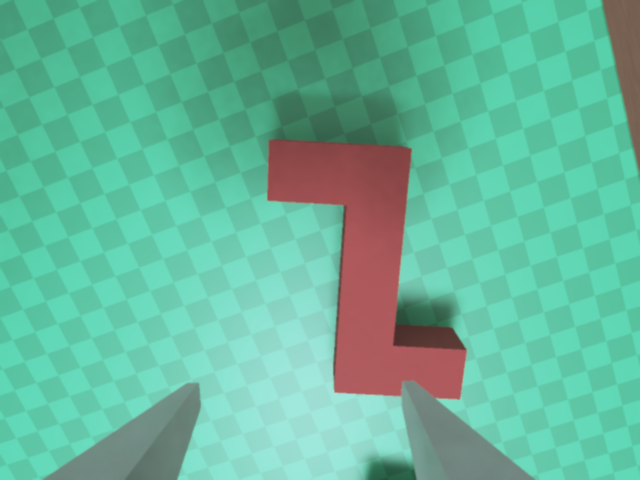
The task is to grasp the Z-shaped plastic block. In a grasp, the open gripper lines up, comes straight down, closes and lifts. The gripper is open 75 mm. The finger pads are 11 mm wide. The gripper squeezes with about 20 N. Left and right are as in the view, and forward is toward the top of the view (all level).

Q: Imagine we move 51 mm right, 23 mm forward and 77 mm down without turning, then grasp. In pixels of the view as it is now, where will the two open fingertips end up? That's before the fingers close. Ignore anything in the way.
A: (332, 275) and (478, 273)

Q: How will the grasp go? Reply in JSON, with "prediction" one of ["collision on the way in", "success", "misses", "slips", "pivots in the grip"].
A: {"prediction": "success"}
